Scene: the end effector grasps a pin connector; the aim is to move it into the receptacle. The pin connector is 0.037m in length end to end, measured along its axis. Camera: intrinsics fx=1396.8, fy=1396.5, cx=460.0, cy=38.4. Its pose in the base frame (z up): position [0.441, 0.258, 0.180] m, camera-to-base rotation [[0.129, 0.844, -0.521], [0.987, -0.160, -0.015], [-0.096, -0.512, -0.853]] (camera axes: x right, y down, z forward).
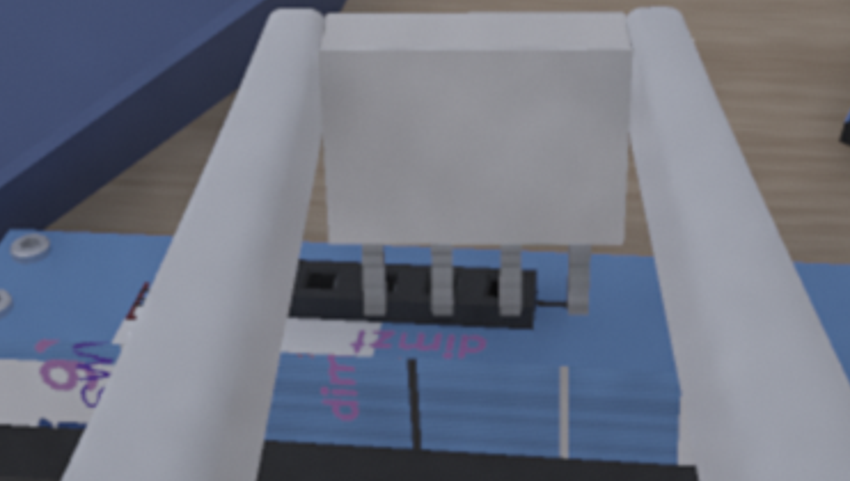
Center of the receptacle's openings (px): [411, 282]
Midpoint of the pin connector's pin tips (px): [476, 308]
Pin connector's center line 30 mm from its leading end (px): [475, 84]
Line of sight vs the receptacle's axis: 54 degrees
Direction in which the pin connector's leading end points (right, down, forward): [0.01, 0.90, 0.43]
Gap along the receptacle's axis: 6.2 mm
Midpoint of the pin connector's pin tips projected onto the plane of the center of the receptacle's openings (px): [478, 350]
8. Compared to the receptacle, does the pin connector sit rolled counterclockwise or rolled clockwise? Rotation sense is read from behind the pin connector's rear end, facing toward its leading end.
Counterclockwise
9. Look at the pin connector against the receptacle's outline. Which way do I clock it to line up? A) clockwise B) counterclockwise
A
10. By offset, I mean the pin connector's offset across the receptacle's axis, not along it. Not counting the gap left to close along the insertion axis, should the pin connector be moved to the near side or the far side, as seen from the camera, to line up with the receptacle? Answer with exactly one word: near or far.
far
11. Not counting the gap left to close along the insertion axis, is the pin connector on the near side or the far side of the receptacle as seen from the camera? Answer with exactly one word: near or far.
near
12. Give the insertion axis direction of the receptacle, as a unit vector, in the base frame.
[0.53, -0.12, -0.84]
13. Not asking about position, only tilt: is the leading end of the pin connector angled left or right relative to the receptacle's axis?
Left
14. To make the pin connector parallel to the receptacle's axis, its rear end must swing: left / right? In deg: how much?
Left, 2 degrees
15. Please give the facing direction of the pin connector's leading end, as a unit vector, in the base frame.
[0.54, -0.14, -0.83]
